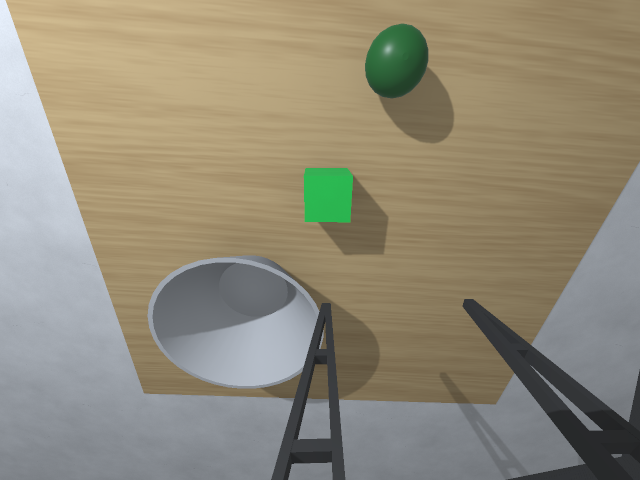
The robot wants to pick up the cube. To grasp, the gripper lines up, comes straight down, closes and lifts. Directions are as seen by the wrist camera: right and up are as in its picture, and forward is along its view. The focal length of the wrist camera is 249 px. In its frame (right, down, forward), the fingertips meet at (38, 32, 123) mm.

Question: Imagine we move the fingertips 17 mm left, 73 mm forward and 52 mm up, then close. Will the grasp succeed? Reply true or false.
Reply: false

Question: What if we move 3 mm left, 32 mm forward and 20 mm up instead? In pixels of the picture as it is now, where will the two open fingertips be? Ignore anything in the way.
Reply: (324, 260) and (429, 258)

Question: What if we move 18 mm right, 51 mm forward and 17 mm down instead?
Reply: (353, 311) and (447, 308)

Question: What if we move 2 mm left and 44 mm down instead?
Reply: (325, 394) and (458, 391)

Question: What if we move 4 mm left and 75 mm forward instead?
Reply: (322, 281) and (404, 279)

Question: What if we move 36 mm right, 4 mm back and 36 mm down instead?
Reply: (404, 382) and (541, 379)

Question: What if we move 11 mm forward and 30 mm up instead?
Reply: (329, 245) and (451, 242)

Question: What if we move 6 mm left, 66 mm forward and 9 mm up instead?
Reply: (319, 271) and (406, 269)

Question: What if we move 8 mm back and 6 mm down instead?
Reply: (331, 323) and (472, 319)
